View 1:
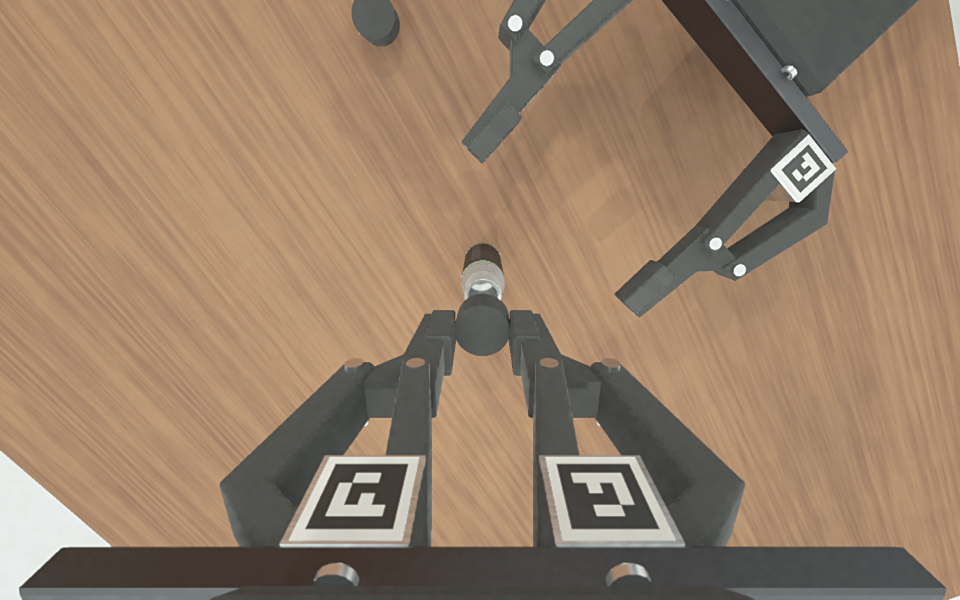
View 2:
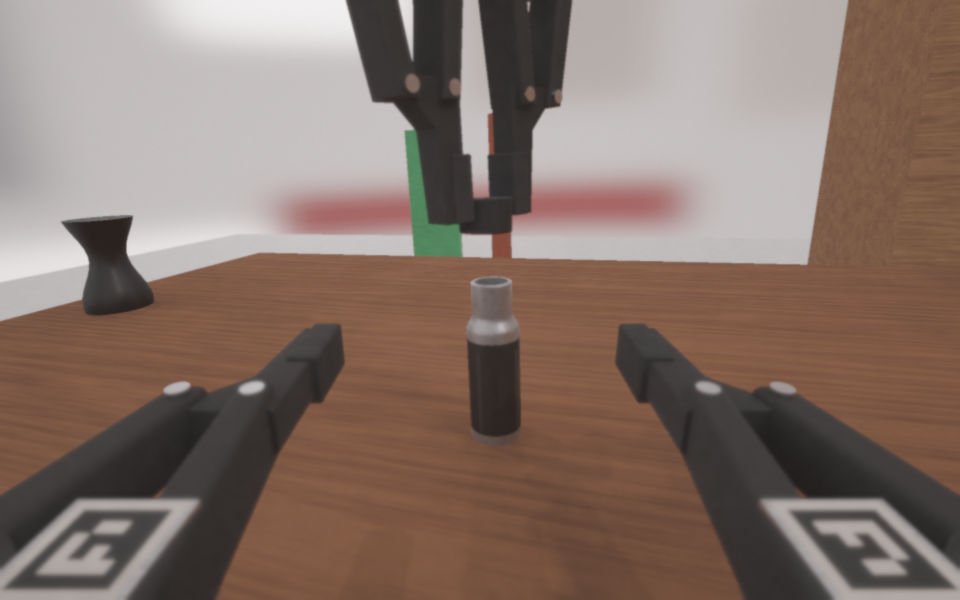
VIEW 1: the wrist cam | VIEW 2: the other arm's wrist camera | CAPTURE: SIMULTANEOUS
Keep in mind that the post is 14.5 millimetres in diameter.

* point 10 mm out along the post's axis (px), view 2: (490, 253)
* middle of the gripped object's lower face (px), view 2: (485, 232)
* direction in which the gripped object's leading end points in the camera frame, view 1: [0.04, -0.34, 0.94]
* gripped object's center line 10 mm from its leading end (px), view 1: (482, 329)
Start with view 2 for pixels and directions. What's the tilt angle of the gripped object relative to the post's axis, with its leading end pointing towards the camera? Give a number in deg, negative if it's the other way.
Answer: 2.3
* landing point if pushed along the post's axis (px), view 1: (483, 300)
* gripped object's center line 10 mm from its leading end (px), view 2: (485, 202)
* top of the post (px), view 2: (491, 281)
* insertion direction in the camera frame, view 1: [0.00, -0.32, 0.95]
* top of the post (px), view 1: (482, 296)
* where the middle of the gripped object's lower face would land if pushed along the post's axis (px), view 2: (487, 280)
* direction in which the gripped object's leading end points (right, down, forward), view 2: [0.02, 0.97, 0.24]
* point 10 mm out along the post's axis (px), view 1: (482, 305)
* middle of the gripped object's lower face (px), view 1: (483, 317)
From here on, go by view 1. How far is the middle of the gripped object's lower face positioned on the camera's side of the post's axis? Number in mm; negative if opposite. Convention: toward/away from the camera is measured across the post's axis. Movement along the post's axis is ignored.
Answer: -1.7
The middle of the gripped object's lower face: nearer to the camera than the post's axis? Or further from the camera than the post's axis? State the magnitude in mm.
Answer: 1.7 mm further
